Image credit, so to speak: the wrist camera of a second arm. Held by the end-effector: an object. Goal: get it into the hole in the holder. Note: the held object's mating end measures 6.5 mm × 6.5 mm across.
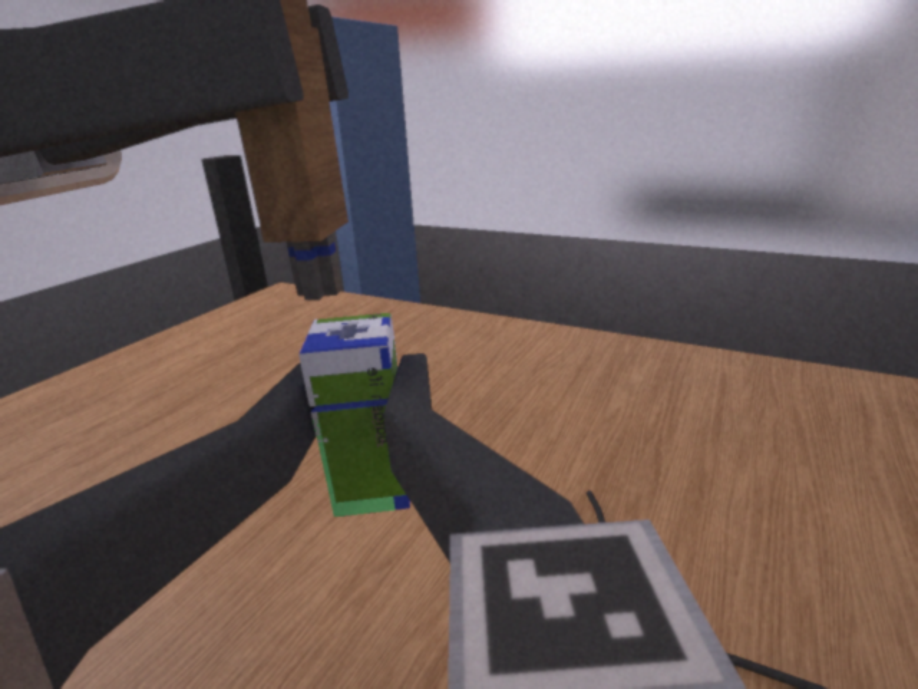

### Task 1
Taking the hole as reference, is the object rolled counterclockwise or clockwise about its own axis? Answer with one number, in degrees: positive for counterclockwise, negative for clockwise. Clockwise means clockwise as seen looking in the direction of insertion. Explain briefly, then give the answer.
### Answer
Across its leading end, its midline runs from (300, 294) to (340, 293)
Matched to the hole, that would run from (299, 295) to (341, 291)
So it's rolled about 13° clockwise
Final answer: -13

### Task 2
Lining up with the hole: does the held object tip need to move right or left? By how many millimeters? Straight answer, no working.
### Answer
3.4 mm right

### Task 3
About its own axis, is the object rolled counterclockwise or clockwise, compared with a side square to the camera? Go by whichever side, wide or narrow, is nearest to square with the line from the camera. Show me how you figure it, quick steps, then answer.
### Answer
Across its leading end, its midline runs from (300, 294) to (340, 293)
Square to the camera, that would run from (298, 297) to (341, 290)
So it's rolled about 25° clockwise
Final answer: Clockwise

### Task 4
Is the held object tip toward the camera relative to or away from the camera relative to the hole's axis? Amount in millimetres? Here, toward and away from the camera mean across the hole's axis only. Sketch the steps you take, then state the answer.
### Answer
Leading end at (320, 293), hole at (347, 330)
Gap along the axis ≈ 10.9 mm
Pushed straight in, it lands at (332, 356)
Its miss has a component of 23.5 px toward the camera
Scale that way ≈ 2.27 px/mm
Offset = 23.5 / 2.27 = 10.4 mm
Final answer: 10.4 mm toward

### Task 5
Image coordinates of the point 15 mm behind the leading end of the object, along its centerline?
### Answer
(301, 195)

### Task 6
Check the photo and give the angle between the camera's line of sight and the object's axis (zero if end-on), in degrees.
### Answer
72

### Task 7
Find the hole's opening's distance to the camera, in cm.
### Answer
10.0 cm
